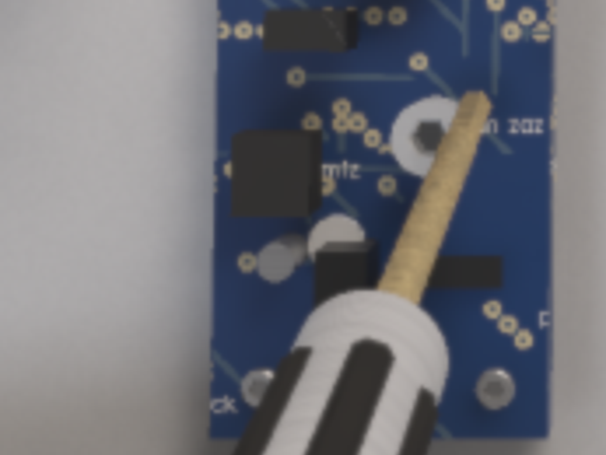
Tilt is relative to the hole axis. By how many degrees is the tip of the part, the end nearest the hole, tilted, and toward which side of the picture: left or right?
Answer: 2° to the right

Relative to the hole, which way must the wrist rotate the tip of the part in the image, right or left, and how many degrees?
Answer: Left, 2 degrees

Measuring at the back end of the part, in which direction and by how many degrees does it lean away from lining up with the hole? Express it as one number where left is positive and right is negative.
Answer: +2°

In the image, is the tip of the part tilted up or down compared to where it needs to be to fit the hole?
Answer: up

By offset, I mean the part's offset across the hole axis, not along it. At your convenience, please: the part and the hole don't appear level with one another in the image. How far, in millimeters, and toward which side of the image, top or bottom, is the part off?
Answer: Toward the top, 4 mm

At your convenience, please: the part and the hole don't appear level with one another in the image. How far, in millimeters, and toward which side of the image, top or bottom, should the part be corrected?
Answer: Toward the bottom, 4 mm

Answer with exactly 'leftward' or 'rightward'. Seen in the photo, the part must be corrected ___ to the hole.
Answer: leftward

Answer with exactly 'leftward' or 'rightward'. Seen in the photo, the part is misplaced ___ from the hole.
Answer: rightward

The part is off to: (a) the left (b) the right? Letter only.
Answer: b
